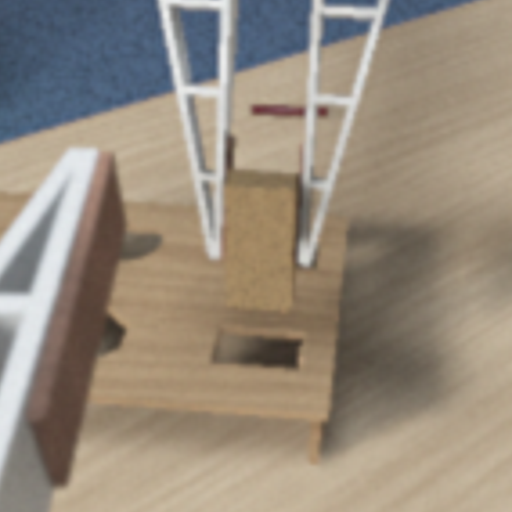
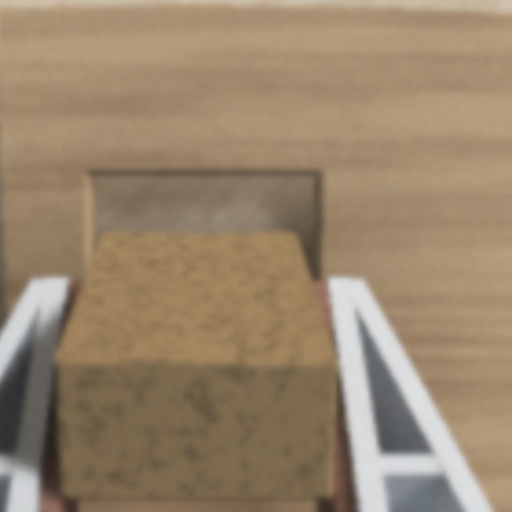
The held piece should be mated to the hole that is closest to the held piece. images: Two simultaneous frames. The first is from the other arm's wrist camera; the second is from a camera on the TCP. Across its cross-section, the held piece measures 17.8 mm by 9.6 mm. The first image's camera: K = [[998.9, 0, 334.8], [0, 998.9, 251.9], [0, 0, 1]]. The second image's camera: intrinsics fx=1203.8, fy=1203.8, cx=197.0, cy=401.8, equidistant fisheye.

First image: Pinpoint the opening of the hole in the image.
(259, 347)
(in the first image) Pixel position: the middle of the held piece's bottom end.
(260, 299)
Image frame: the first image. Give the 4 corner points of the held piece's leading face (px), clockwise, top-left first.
(231, 286), (294, 291), (291, 312), (225, 307)
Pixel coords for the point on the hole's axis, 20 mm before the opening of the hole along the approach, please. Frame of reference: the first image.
(259, 289)
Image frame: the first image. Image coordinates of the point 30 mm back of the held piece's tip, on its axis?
(261, 205)
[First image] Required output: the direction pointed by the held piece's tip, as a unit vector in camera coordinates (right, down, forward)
[-0.05, 0.84, 0.55]
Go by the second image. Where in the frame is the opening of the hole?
(203, 249)
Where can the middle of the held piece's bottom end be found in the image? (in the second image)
(199, 281)
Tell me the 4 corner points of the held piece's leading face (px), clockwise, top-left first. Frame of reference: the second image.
(102, 231), (295, 231), (293, 331), (105, 330)
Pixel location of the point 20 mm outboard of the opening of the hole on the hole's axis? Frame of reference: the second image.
(204, 299)
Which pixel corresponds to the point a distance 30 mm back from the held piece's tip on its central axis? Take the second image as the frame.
(196, 391)
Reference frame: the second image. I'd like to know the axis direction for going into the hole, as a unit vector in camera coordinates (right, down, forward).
[0.00, -0.35, 0.94]
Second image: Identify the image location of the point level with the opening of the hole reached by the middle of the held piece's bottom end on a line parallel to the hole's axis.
(199, 239)
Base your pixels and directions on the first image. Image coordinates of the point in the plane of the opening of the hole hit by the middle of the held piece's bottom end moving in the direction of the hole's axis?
(260, 349)
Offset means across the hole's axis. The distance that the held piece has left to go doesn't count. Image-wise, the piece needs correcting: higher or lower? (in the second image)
Lower
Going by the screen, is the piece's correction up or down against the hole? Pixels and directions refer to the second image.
The correction is down on the screen.
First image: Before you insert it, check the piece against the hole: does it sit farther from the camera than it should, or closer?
Closer
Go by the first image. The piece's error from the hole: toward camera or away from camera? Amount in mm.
Toward camera, 1.1 mm.
